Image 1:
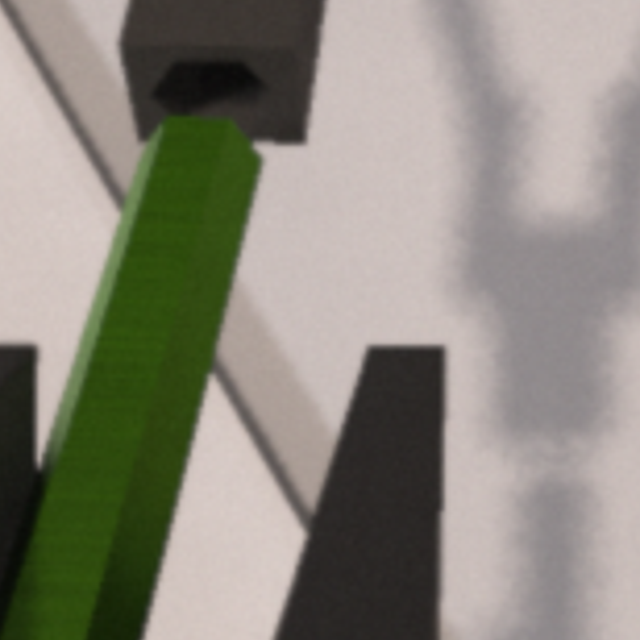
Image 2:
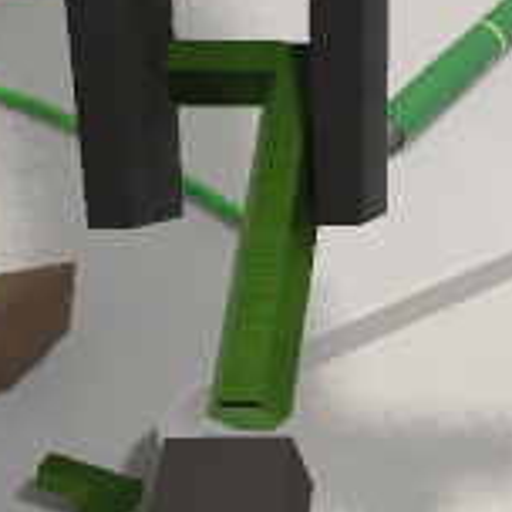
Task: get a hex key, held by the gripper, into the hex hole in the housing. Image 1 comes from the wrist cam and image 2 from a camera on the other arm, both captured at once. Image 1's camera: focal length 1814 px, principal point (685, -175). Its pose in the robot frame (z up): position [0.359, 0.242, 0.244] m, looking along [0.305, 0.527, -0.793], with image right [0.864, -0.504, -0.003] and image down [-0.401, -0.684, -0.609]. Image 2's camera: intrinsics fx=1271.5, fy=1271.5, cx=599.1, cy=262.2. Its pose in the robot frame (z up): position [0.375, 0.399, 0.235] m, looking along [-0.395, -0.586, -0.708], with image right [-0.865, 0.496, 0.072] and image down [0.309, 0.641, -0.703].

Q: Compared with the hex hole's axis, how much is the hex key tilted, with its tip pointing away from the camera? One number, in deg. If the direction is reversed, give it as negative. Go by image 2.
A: 7
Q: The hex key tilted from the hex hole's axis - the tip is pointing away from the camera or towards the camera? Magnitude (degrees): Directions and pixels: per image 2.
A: Away, 7°
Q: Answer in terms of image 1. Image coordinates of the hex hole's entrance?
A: (214, 96)
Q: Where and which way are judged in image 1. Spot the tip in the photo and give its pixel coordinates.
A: (204, 150)
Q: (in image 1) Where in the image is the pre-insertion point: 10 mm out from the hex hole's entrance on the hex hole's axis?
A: (192, 207)
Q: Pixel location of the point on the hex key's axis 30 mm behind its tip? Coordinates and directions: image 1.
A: (97, 521)
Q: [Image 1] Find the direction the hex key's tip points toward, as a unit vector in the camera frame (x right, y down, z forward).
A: [0.00, -0.59, 0.81]
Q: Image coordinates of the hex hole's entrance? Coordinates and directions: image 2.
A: (241, 461)
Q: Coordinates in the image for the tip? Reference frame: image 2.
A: (248, 419)
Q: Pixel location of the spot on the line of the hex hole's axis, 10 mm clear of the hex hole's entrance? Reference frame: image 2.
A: (254, 376)
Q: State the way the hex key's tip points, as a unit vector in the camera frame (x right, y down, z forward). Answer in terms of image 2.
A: [-0.02, 0.88, -0.47]
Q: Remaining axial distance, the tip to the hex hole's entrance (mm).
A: 4.9 mm
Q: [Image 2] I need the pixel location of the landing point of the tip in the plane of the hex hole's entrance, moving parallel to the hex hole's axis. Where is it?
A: (241, 462)
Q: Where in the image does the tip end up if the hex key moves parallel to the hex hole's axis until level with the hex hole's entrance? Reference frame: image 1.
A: (214, 97)
